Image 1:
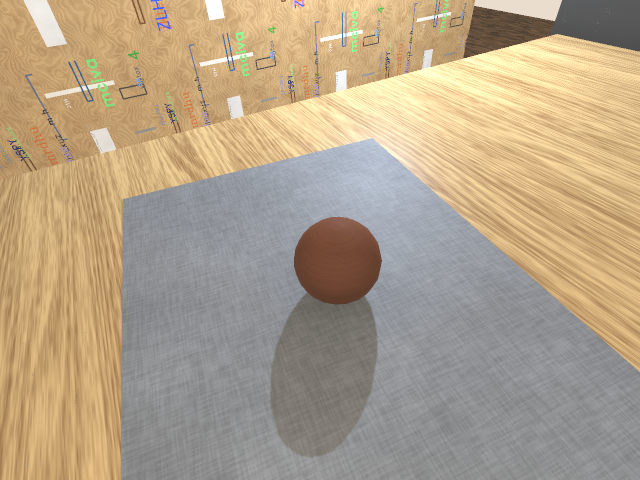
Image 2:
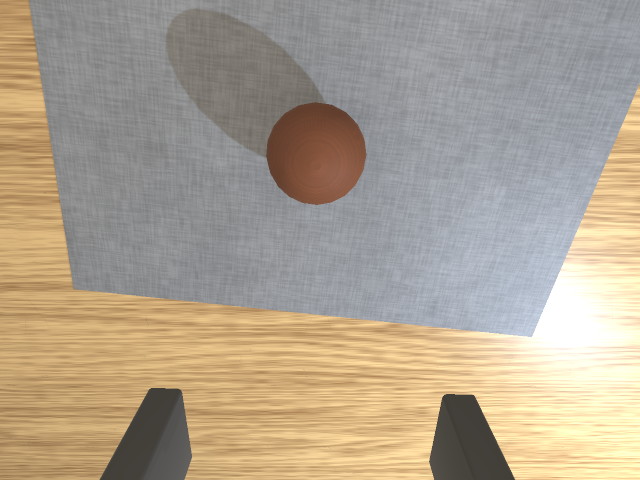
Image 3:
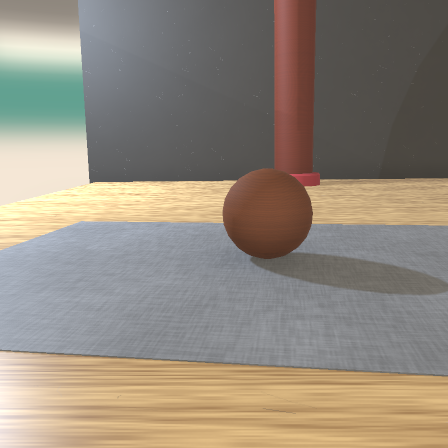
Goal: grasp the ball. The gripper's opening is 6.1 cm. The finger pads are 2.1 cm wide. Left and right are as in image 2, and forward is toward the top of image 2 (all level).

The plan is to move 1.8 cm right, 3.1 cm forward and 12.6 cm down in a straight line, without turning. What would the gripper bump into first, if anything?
The ball
